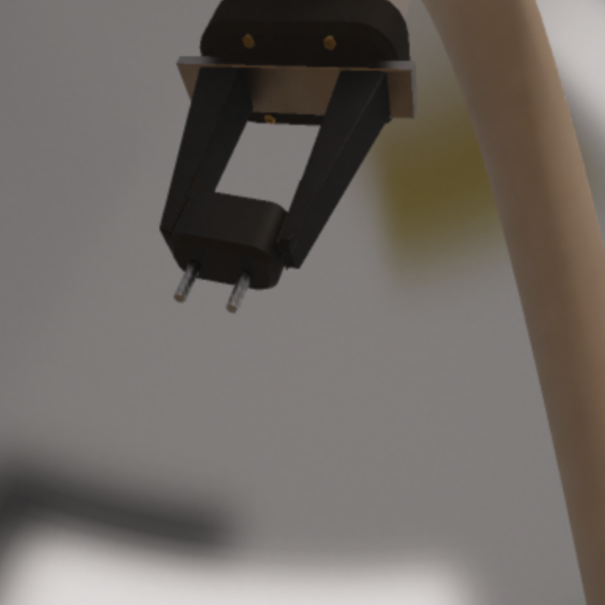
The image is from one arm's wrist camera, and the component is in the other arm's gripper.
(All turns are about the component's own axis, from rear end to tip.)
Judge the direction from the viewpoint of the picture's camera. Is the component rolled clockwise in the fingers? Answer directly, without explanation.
Yes
